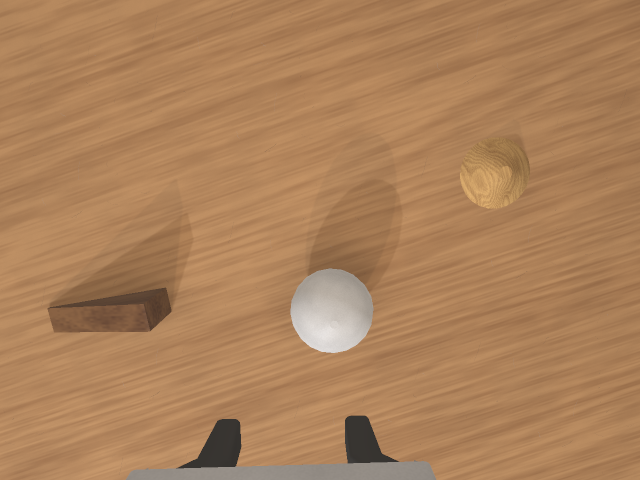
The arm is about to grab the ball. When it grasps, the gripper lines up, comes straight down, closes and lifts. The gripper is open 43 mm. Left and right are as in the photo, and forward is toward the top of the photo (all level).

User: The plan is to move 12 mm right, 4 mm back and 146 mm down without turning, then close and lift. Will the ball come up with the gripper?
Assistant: No

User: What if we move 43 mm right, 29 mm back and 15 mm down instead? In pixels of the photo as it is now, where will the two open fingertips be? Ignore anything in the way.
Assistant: (341, 471) and (433, 468)

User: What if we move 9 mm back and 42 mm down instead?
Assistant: (255, 399) and (338, 397)

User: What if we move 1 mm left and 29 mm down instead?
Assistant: (249, 397) and (338, 395)

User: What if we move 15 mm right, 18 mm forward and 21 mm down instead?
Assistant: (280, 368) and (374, 366)

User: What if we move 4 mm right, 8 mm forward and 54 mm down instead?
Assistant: (265, 359) and (344, 357)

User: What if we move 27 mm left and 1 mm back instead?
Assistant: (174, 438) and (279, 435)

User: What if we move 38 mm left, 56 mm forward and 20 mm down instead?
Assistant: (158, 291) and (255, 289)
